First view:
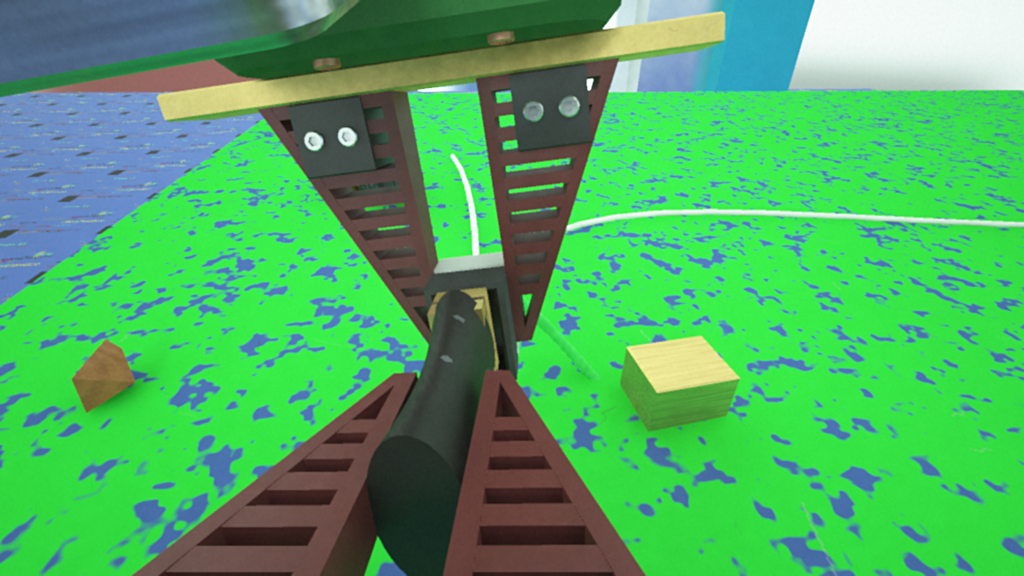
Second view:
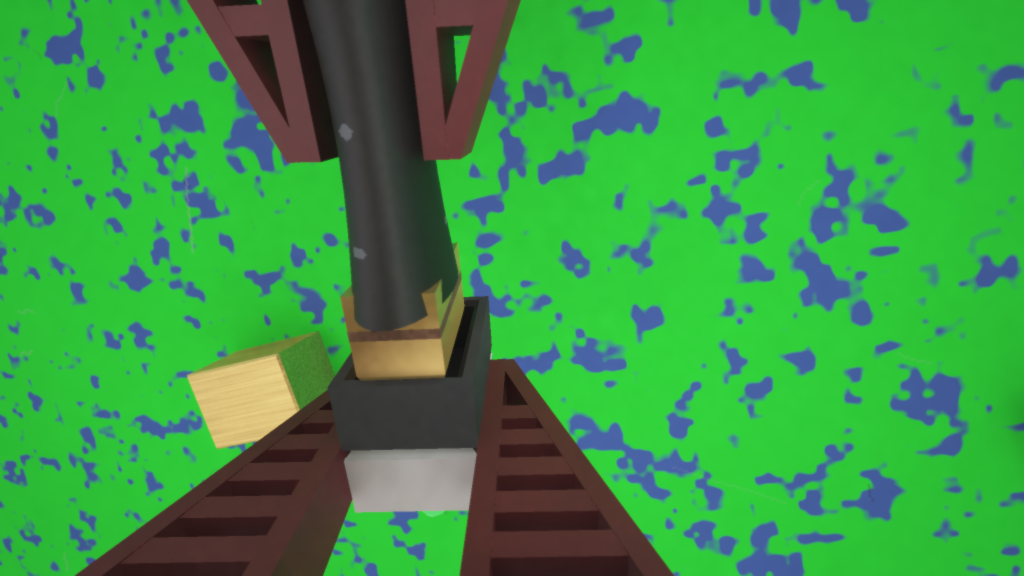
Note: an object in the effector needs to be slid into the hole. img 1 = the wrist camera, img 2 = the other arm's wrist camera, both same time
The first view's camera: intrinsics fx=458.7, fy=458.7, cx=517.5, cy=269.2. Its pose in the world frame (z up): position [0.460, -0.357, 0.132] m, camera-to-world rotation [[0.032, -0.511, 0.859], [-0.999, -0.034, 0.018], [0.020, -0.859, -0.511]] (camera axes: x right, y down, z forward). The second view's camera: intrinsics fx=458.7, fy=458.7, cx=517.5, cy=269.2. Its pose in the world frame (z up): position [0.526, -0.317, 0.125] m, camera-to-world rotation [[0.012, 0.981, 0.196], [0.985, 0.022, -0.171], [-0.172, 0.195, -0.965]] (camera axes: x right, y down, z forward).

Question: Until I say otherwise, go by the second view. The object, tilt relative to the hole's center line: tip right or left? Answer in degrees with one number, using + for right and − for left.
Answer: 1

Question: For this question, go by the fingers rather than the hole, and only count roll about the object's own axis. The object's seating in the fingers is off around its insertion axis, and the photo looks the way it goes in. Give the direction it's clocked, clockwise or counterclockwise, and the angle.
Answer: counterclockwise, 4°

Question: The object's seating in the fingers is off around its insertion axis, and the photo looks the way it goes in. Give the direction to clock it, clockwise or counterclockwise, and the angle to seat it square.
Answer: clockwise, 4°

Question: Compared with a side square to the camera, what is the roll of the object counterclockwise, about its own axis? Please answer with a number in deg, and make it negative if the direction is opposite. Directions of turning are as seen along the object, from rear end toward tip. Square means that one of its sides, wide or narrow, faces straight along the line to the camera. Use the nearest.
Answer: -16

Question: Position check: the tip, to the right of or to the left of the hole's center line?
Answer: left

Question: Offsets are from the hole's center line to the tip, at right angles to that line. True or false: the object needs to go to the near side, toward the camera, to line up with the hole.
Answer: False

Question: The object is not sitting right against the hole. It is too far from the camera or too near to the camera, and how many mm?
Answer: Too near to the camera, by 3.1 mm.
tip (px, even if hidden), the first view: [469, 326]
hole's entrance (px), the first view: [472, 336]
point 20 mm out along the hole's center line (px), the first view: [460, 383]
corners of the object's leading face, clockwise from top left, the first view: [439, 292], [485, 287], [497, 357], [453, 362]
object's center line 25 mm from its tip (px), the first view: [454, 386]
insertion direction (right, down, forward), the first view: [0.03, -0.36, 0.93]
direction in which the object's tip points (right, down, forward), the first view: [0.02, -0.36, 0.93]
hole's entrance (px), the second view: [421, 333]
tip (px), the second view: [418, 342]
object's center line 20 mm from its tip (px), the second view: [399, 215]
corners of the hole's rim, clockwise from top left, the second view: [396, 304], [474, 302], [456, 373], [351, 376]
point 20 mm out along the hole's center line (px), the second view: [405, 211]
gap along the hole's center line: 0.2 mm
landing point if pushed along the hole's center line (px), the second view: [418, 343]
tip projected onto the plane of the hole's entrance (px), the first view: [469, 325]
